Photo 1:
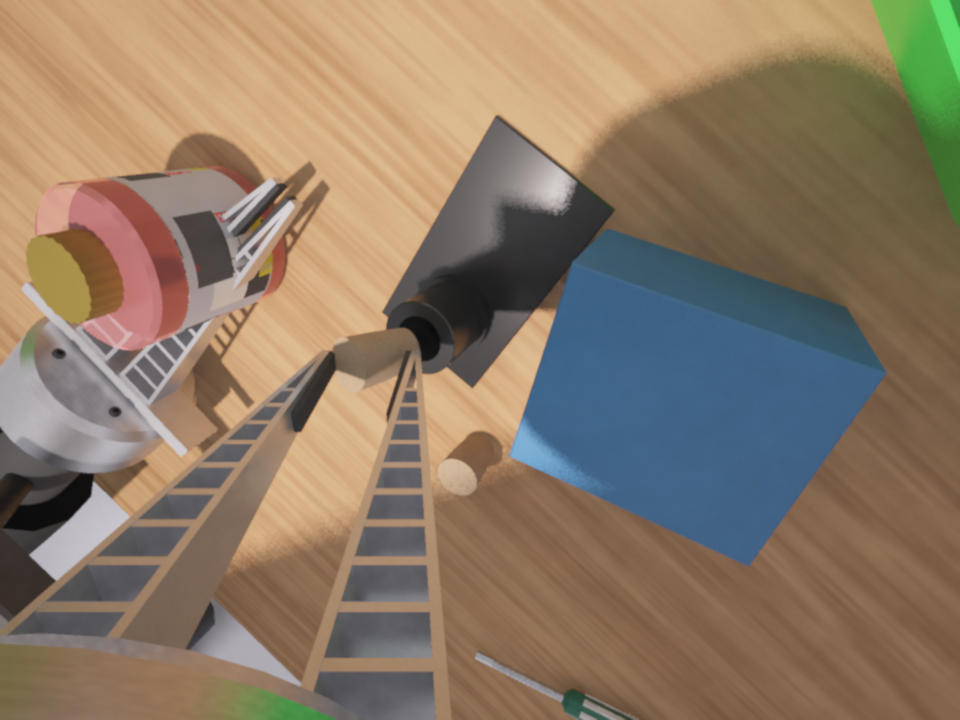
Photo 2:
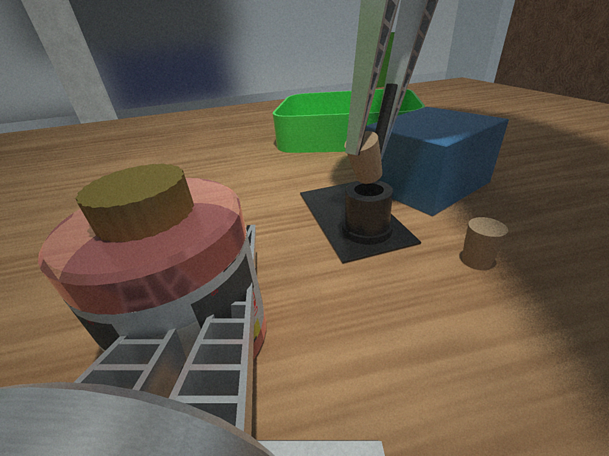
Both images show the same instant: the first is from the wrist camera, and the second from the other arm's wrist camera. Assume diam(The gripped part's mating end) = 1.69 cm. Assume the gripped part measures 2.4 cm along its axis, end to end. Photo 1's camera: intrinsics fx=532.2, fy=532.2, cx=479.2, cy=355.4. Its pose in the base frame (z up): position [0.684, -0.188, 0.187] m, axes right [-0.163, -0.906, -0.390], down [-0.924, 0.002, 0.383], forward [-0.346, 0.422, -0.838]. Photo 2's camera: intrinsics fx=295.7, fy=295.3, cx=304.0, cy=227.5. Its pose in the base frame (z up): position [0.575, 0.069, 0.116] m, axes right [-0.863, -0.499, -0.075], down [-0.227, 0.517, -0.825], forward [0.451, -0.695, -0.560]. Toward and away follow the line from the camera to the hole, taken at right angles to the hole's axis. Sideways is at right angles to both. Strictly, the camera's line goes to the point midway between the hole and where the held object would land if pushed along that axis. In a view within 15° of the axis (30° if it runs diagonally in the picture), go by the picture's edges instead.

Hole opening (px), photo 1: [418, 339]
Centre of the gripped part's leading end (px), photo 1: [405, 348]
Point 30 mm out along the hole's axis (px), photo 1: [372, 373]
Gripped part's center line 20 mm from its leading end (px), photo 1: [357, 362]
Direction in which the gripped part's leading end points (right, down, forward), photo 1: [0.67, -0.23, 0.70]
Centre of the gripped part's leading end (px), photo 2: [369, 175]
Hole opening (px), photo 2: [368, 189]
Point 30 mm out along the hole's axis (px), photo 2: [371, 140]
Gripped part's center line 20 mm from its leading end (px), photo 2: [362, 146]
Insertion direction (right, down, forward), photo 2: [0.07, 0.83, 0.56]
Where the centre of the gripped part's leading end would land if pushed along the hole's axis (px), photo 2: [368, 189]
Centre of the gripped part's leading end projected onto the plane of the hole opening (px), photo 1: [418, 339]
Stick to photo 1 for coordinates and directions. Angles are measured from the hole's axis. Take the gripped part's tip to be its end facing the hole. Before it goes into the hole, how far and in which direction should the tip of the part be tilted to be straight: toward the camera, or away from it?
12° away from the camera
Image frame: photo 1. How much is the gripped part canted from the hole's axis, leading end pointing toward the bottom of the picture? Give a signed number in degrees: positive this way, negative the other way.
16
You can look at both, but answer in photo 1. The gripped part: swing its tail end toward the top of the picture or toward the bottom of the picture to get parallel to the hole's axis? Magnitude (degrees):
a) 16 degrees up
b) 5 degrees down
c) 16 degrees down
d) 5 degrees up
c
